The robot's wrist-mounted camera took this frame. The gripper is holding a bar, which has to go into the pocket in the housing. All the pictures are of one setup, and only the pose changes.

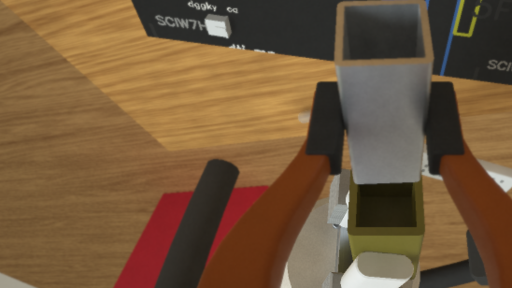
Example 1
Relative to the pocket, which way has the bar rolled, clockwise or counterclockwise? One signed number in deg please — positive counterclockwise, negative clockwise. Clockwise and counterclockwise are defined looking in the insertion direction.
2
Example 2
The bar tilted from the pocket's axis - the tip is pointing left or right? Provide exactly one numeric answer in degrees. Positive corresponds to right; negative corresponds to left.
1
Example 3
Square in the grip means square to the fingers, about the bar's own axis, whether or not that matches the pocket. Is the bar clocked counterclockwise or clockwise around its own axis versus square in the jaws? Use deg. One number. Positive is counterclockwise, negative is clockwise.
2
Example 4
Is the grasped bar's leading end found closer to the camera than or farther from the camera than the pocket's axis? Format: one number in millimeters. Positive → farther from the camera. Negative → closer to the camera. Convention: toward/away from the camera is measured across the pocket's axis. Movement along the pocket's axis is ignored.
2.8

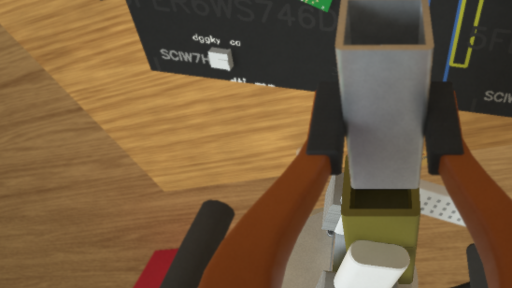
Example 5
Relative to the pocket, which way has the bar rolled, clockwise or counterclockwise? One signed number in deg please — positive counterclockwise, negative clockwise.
0
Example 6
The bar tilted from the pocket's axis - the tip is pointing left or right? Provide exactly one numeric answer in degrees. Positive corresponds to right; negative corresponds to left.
0
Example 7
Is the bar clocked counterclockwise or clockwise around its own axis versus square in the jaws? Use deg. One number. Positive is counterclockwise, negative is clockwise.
0
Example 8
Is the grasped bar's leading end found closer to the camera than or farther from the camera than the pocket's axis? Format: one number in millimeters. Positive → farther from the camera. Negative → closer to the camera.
-6.2

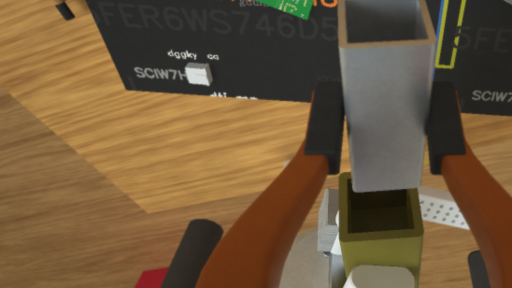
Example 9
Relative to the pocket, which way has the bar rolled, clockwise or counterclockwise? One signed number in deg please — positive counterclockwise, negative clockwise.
1
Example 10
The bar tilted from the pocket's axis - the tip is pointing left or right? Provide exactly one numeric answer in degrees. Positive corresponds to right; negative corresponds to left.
-1
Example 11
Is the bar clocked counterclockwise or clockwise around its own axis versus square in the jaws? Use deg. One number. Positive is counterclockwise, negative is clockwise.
5
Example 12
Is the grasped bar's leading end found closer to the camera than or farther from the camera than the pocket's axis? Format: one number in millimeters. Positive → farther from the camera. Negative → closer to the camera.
2.8
